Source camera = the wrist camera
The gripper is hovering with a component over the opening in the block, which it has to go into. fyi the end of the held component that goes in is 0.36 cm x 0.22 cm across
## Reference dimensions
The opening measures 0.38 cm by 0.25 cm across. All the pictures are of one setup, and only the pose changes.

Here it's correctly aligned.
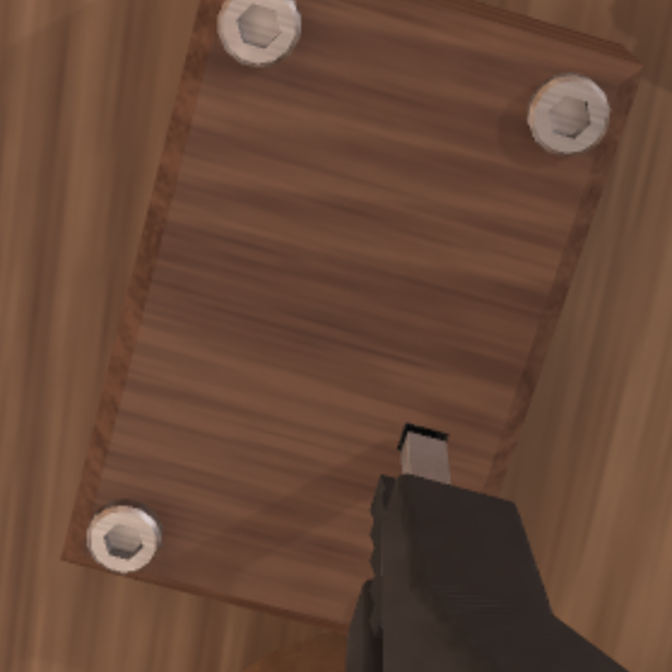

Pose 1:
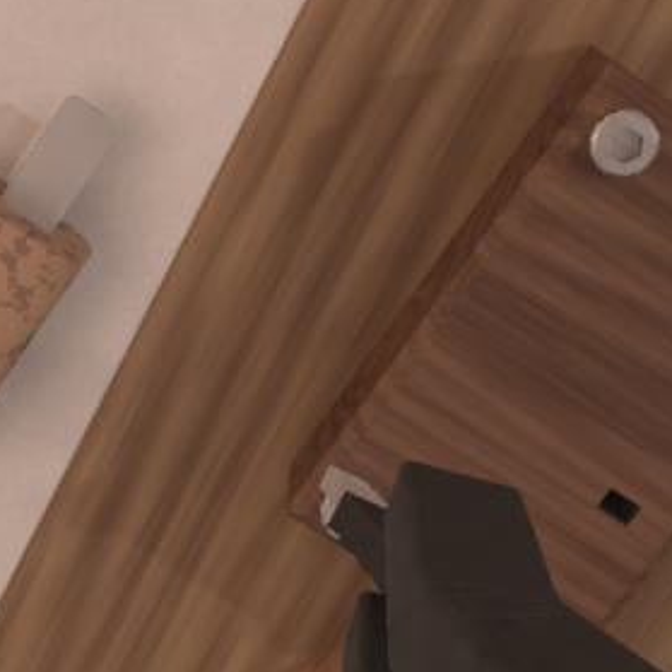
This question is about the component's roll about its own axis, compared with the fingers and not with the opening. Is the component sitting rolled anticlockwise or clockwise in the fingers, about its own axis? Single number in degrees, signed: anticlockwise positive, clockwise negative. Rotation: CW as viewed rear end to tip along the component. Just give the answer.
-14

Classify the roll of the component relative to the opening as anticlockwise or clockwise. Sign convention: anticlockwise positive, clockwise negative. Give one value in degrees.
5

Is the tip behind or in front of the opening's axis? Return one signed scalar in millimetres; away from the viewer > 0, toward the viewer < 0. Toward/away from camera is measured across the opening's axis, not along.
-19

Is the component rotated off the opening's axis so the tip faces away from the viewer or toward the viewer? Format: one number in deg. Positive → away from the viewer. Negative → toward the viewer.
2

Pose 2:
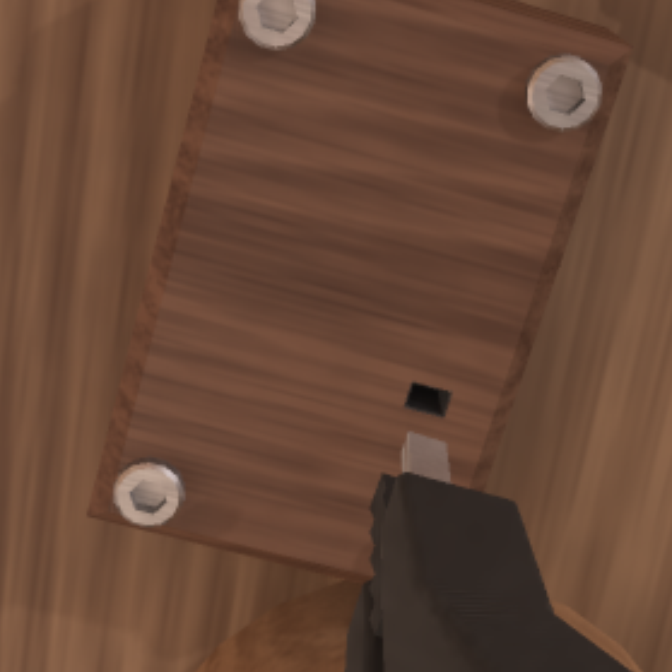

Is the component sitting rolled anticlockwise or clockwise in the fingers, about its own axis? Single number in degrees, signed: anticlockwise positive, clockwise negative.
-2

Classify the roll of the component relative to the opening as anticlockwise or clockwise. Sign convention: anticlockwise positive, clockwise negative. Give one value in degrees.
-2

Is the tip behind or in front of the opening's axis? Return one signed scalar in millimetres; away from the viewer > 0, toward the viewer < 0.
0

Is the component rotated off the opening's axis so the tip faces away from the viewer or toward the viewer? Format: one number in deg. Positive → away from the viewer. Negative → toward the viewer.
1

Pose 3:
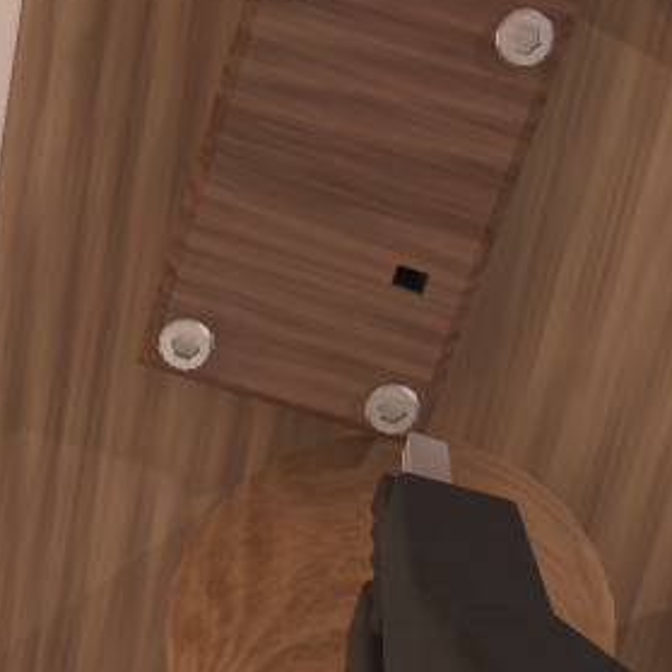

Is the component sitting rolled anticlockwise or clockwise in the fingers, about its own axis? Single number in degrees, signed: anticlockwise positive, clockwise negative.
-2

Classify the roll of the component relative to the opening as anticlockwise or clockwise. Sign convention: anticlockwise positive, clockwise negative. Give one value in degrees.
0

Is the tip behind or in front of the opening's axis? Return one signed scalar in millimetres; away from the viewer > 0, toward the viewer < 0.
0

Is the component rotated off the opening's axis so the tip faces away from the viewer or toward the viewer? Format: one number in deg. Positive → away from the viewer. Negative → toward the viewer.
0

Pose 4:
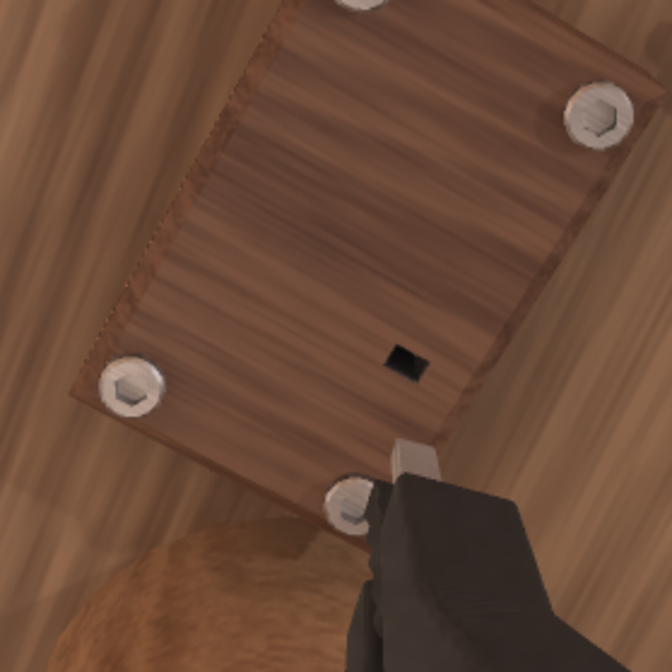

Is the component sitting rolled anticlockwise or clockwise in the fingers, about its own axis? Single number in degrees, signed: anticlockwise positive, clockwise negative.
0

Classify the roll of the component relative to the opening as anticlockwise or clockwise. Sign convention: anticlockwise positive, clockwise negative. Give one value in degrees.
14

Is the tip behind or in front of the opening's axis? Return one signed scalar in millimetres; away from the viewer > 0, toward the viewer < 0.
0

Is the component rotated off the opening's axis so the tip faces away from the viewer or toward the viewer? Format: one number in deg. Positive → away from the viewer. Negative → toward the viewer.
1

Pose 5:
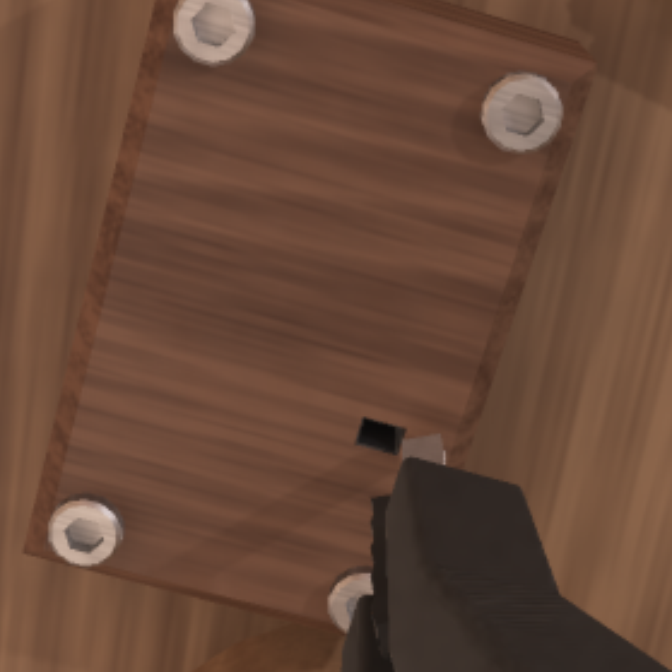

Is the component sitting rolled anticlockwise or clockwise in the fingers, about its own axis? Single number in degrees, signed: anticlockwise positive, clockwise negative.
27

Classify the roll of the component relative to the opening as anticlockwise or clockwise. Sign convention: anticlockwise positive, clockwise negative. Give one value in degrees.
27

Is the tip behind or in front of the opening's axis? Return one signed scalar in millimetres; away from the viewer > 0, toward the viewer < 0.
0

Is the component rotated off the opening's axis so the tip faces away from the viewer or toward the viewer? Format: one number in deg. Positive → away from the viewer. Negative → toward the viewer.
1
